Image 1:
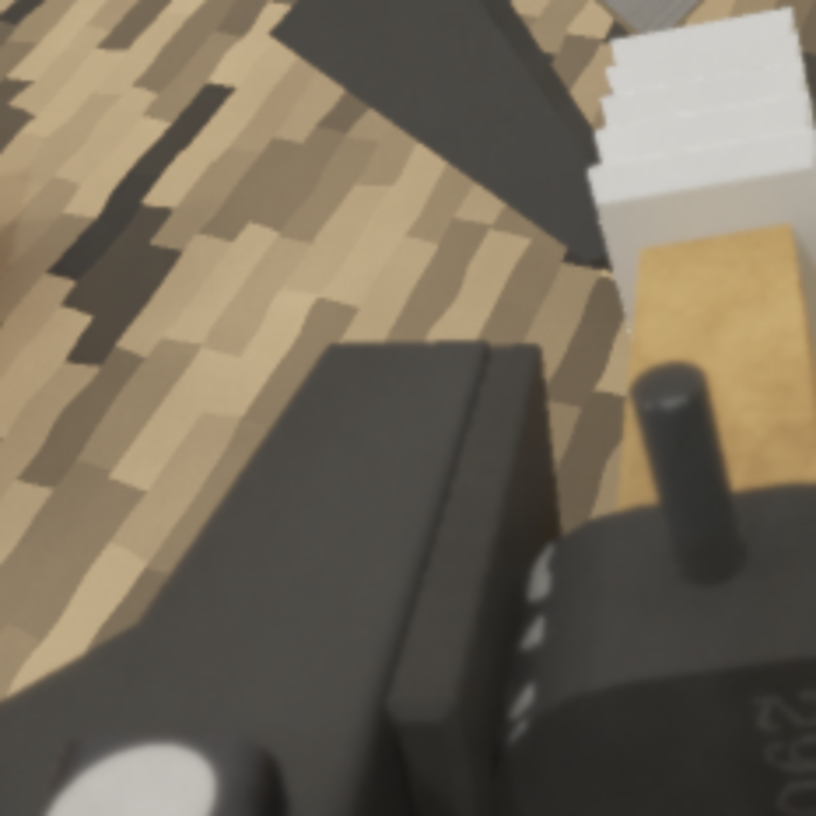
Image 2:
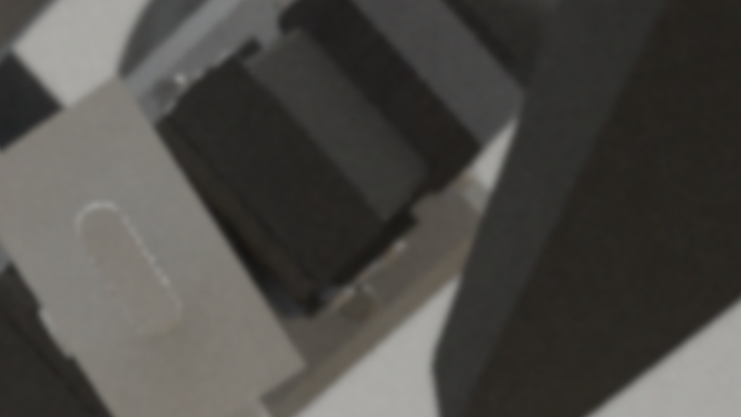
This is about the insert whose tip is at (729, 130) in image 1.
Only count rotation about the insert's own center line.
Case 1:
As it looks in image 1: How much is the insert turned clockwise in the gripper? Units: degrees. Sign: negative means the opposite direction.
-9
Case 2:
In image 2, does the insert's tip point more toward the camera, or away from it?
toward
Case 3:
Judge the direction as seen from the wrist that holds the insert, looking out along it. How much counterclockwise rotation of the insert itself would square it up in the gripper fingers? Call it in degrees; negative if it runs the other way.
-9
